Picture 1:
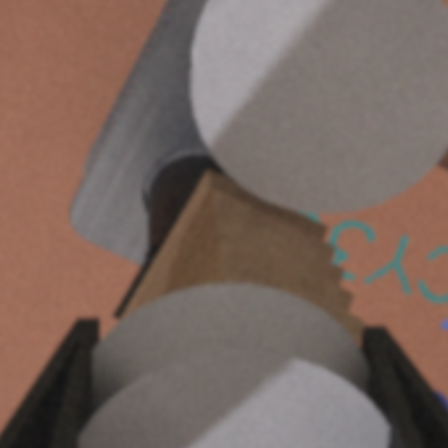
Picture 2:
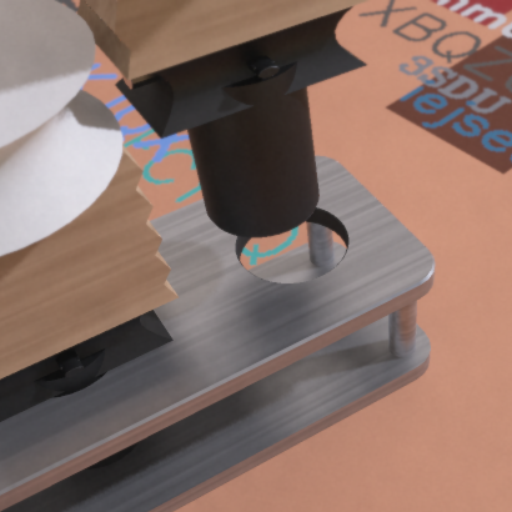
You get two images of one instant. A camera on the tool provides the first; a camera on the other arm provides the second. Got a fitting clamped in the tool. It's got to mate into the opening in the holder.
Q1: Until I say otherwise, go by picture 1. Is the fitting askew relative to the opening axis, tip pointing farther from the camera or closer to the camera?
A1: closer
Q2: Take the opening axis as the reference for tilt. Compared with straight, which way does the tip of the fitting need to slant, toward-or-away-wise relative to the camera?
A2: Away from the camera
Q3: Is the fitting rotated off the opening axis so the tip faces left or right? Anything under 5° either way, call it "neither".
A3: neither
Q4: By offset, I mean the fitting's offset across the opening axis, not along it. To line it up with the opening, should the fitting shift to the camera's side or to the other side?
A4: the other side
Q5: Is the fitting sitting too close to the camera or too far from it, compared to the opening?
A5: Too close
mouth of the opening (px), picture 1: (192, 195)
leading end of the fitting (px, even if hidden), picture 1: (197, 197)
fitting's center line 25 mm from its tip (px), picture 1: (206, 273)
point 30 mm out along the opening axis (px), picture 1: (189, 272)
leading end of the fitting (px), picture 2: (263, 203)
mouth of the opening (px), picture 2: (292, 242)
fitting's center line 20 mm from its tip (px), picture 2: (242, 86)
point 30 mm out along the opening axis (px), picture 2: (272, 86)
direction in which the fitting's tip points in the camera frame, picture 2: [0.07, 0.69, 0.72]
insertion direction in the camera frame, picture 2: [0.04, 0.63, 0.78]
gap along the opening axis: 11.6 mm
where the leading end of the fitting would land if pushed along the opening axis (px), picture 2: (271, 257)
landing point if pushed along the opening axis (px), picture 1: (198, 172)
